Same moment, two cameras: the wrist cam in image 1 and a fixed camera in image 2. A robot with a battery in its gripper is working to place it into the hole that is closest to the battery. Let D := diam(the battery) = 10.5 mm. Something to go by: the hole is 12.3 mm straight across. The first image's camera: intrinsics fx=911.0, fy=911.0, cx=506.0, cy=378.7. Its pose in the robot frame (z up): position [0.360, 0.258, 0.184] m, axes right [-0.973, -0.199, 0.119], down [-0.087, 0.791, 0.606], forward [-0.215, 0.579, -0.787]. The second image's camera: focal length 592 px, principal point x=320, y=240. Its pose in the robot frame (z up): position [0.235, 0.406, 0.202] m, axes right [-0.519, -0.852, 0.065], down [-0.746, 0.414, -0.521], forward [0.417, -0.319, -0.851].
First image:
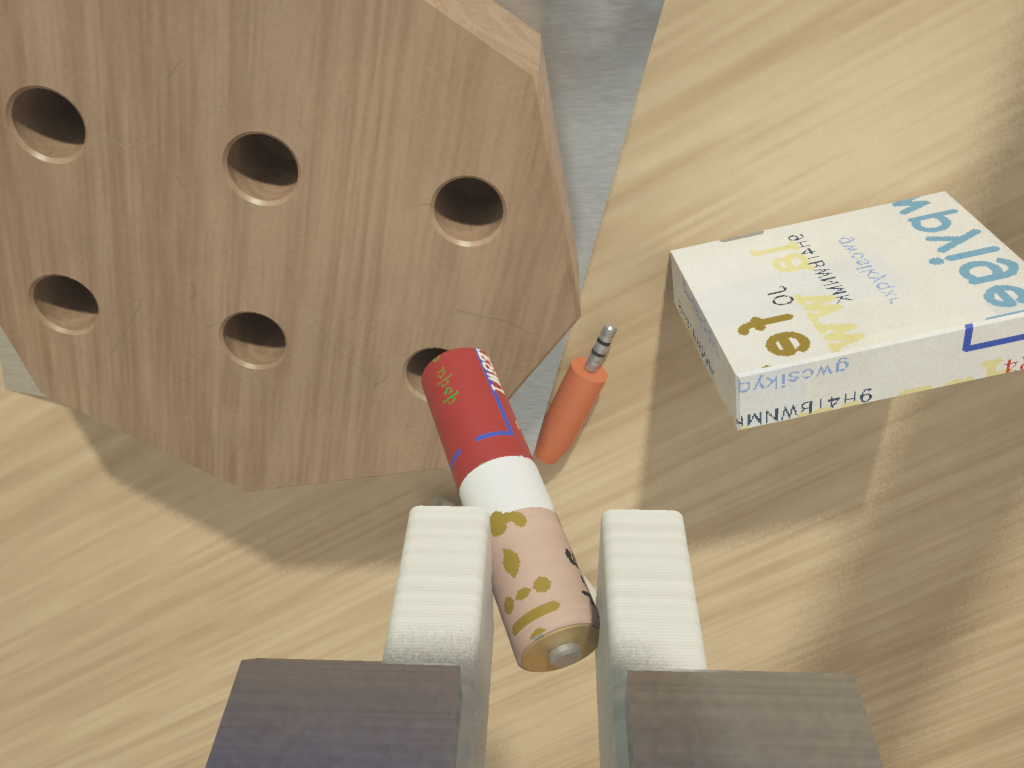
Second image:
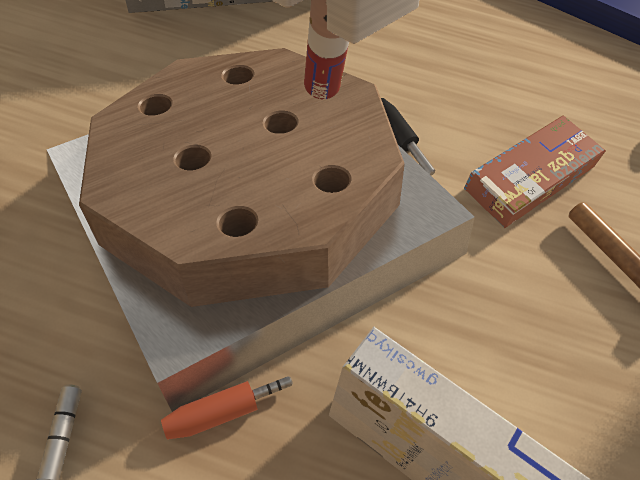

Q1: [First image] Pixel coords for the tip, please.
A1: x=456, y=372
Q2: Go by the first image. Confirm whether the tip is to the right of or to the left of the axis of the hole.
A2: Right
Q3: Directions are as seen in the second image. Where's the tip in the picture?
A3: x=322, y=83
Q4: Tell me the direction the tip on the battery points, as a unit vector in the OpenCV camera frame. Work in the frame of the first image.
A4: [-0.30, -0.70, 0.65]
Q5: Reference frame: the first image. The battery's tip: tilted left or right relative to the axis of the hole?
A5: Left
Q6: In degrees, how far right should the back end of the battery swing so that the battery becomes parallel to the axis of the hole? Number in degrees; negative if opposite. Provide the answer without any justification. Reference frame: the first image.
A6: -22
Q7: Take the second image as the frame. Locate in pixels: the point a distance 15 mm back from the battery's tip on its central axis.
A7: x=326, y=52
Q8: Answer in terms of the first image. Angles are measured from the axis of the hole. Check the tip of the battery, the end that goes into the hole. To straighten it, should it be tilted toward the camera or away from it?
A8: Away from it
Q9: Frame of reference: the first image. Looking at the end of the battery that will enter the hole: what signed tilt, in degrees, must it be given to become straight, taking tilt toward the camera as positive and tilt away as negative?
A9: -8°
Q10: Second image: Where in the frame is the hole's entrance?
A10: x=331, y=178
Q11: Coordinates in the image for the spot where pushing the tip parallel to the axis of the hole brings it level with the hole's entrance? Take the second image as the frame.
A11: x=324, y=187
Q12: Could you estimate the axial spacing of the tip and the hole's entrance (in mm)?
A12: 42.2
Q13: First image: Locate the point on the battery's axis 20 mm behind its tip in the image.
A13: x=498, y=481
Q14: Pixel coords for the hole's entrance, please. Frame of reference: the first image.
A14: x=468, y=212
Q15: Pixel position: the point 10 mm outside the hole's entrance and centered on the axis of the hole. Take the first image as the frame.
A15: x=463, y=237
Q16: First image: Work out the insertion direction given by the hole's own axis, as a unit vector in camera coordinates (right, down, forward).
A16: [0.04, -0.58, 0.81]
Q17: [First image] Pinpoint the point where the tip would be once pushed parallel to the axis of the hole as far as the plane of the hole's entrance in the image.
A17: x=477, y=236
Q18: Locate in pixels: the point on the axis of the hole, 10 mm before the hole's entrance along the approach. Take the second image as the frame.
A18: x=331, y=157
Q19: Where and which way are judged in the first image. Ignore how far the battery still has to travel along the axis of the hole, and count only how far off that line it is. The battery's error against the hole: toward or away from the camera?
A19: Away
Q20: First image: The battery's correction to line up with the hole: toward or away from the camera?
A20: Toward
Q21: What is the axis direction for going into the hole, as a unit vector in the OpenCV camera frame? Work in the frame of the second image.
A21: [0.02, 0.64, 0.77]
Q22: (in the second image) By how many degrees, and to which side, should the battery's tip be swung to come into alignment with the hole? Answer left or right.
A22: 5 degrees, right
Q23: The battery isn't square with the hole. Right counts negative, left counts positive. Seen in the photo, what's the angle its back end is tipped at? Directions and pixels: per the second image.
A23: -5°
